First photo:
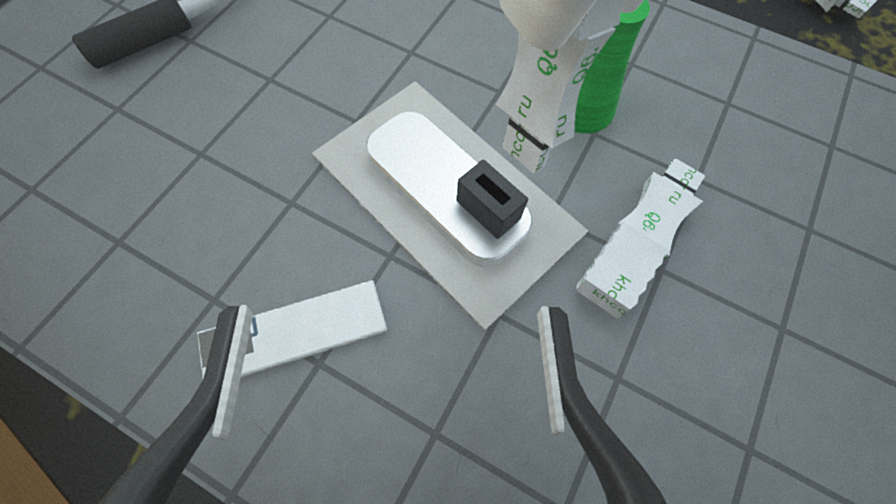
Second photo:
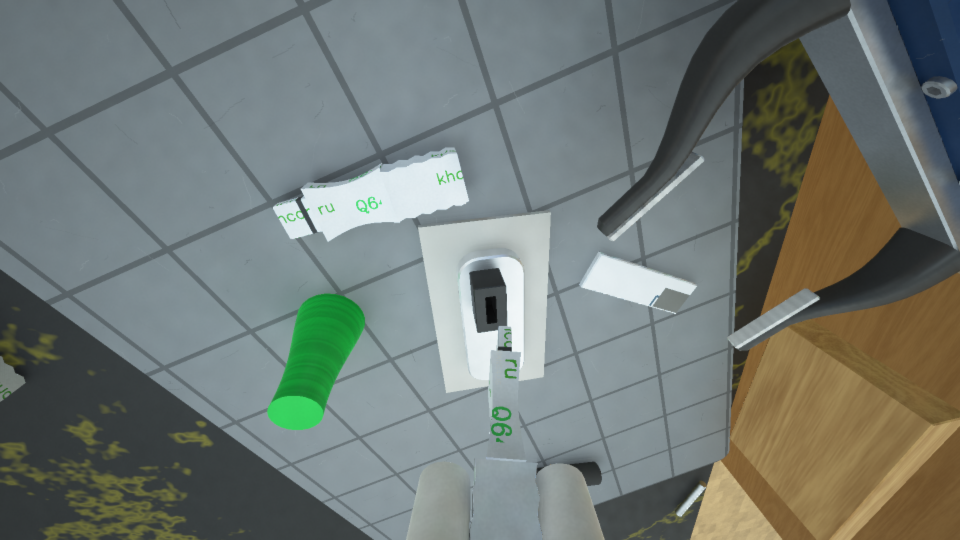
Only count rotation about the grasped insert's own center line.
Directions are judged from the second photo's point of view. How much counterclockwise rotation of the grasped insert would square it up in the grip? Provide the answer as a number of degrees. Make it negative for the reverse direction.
2
